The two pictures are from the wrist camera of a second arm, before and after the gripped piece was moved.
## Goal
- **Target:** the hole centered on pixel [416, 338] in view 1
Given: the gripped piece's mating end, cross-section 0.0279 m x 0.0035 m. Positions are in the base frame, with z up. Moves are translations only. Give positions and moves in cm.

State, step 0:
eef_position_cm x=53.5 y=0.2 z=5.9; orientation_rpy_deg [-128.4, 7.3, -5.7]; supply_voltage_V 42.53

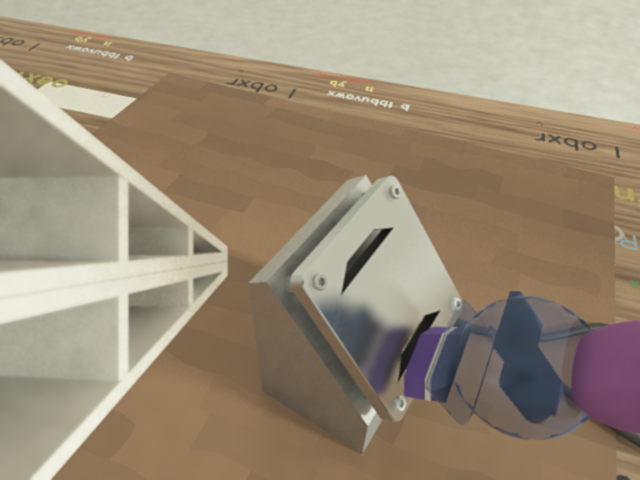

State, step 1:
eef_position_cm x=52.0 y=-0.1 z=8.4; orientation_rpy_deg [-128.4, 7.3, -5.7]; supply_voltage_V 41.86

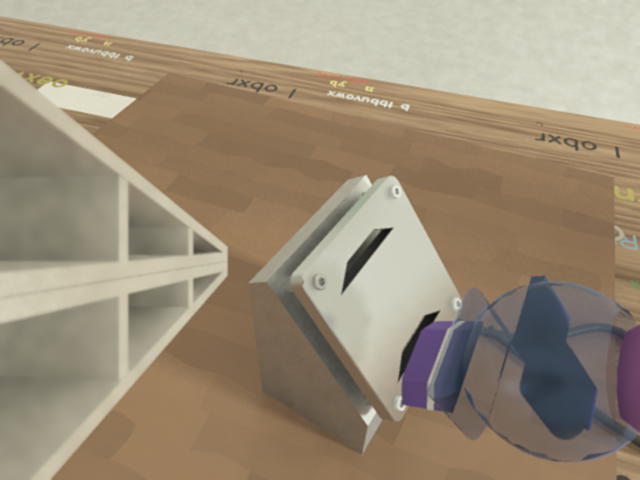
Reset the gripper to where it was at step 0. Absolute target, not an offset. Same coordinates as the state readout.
x=53.5 y=0.2 z=5.9
